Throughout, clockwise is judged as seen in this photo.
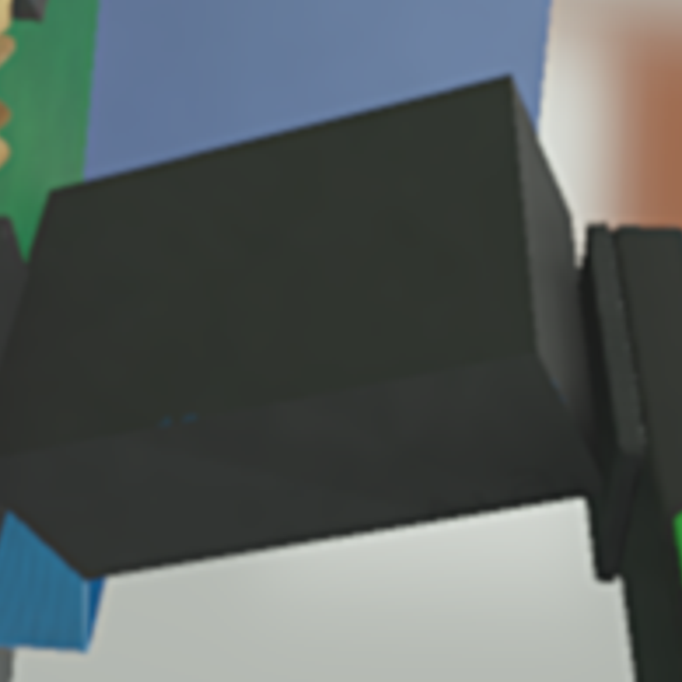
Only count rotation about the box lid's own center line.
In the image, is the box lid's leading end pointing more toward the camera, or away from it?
away

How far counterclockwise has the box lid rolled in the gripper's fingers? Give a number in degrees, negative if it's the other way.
20
